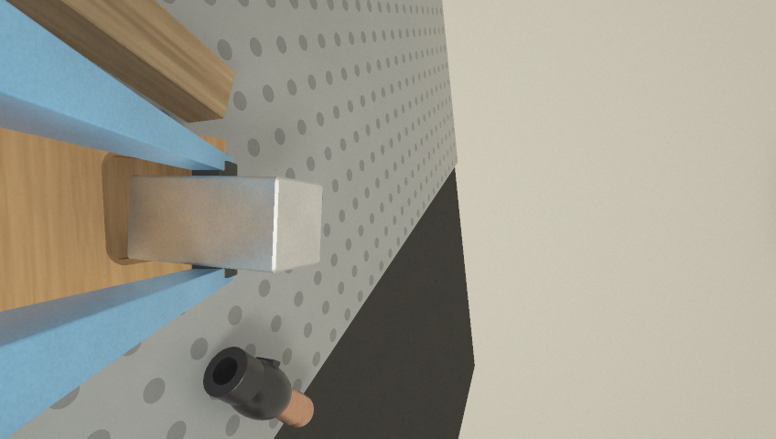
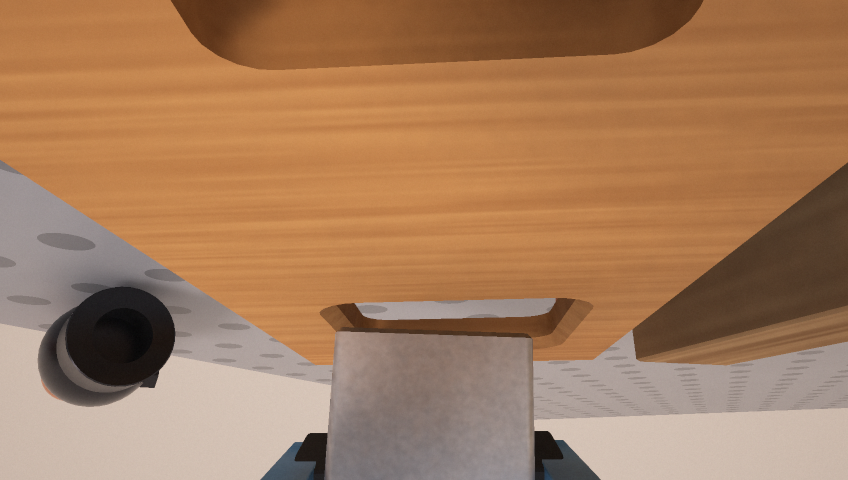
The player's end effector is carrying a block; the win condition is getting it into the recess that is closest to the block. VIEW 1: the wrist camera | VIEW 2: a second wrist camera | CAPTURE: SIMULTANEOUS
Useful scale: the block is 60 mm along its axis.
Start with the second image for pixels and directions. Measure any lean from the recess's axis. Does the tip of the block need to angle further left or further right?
Further left
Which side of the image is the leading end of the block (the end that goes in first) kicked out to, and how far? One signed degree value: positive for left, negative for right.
-3°
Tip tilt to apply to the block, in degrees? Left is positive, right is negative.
+3°
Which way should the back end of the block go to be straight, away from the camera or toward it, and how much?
Toward the camera, 4 degrees.
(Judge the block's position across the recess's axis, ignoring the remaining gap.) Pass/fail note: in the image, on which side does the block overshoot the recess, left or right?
Left
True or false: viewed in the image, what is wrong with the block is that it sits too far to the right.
False
